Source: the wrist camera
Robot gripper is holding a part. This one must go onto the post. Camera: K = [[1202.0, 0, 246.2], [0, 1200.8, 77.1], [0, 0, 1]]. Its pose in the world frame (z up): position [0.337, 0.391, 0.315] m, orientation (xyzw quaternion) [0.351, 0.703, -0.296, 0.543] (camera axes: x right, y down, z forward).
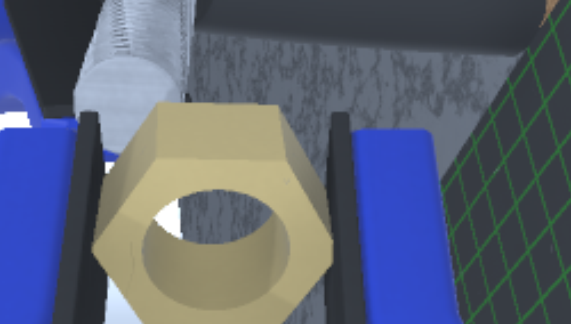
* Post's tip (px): (127, 107)
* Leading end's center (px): (212, 188)
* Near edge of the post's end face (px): (133, 57)
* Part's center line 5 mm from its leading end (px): (214, 224)
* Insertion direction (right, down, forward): [0.00, -0.37, 0.93]
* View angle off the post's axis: 24.0 degrees
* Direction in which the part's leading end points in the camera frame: [-0.06, -0.47, 0.88]
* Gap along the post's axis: 11.6 mm
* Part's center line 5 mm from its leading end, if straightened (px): (211, 218)
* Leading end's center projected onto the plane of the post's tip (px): (215, 128)
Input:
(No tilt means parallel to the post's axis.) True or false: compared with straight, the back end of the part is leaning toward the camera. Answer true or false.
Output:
false
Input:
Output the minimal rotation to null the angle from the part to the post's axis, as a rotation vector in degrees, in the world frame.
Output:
[4, 0, 5]
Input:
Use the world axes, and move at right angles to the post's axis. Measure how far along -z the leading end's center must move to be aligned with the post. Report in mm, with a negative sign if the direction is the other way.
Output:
-7.8
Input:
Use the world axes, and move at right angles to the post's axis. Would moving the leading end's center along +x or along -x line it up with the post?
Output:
-x
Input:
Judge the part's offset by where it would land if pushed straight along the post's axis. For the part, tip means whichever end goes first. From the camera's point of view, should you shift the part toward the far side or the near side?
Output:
The near side
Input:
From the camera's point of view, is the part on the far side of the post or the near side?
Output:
The far side
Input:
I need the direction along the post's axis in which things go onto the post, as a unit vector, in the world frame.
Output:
[0.21, -0.96, -0.20]
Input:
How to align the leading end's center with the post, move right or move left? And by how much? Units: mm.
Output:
Left, 8.0 mm
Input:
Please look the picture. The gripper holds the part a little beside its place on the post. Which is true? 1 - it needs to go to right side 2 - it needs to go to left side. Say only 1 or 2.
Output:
2
